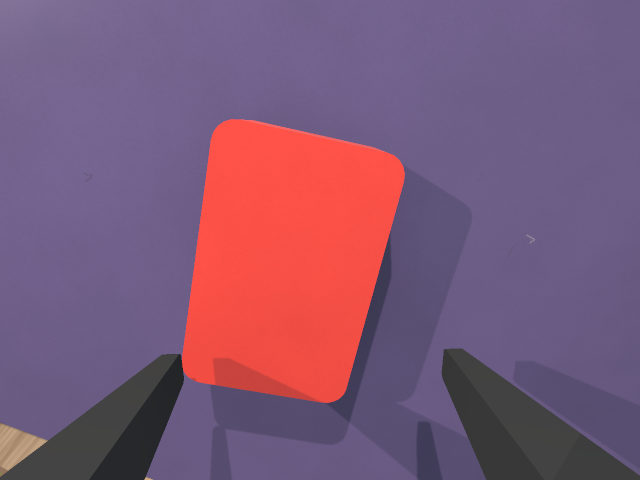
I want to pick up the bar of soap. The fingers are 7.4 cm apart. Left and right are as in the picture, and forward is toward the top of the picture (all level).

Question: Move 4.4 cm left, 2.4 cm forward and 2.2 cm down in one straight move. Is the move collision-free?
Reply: No

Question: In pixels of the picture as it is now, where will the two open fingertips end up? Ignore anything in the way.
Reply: (56, 259) and (290, 256)

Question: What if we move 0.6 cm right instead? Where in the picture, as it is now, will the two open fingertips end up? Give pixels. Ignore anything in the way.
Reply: (203, 367) and (462, 362)
